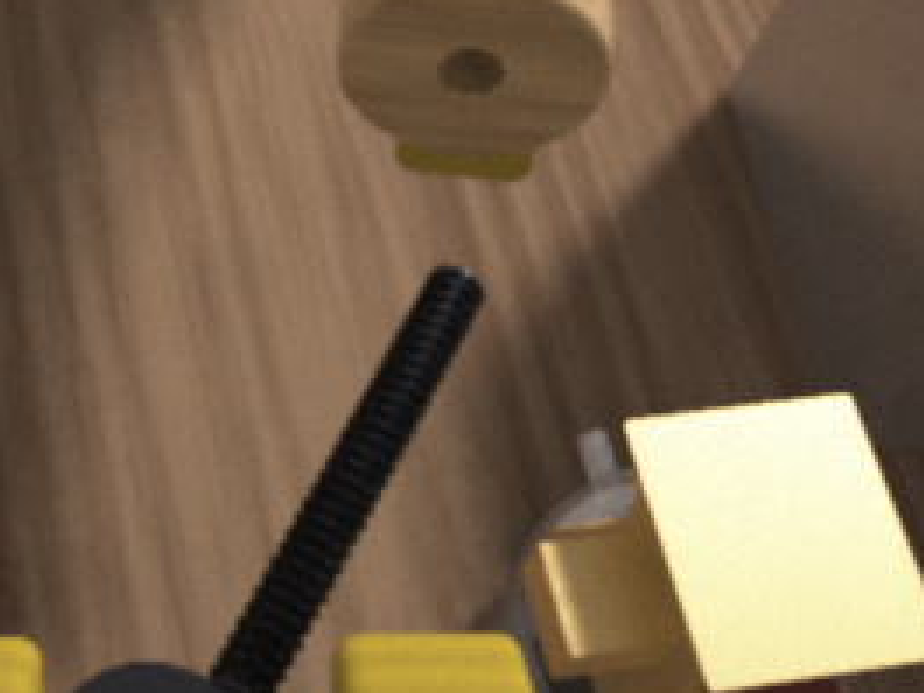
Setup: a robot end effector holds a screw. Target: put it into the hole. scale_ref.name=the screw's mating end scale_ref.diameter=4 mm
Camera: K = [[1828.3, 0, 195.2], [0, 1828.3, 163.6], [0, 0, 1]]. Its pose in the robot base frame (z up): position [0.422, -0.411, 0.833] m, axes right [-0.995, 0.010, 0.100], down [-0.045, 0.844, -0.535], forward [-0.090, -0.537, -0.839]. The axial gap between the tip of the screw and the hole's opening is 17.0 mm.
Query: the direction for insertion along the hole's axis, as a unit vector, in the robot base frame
[-0.16, -0.98, -0.08]
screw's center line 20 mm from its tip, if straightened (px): (440, 570)
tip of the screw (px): (458, 284)
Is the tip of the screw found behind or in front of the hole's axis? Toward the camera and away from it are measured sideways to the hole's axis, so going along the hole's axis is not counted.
behind
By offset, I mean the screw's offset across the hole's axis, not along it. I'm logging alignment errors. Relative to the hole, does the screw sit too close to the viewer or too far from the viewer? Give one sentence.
It sits too far from the viewer.
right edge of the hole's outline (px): (505, 75)
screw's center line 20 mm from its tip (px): (325, 530)
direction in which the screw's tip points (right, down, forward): [0.46, -0.67, 0.58]
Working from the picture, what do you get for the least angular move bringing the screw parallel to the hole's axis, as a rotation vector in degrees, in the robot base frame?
[0, -2, 20]
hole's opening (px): (471, 73)
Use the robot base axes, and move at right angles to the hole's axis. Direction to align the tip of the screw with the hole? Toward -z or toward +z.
+z
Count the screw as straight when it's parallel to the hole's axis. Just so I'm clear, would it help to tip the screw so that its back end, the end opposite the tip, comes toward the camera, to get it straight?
No
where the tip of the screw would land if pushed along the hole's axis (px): (470, 84)
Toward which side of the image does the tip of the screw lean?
Right
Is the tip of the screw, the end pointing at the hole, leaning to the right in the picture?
Yes
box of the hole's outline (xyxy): [437, 51, 505, 95]
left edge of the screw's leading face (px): (430, 274)
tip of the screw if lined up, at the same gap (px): (459, 274)
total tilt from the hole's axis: 19.9 degrees
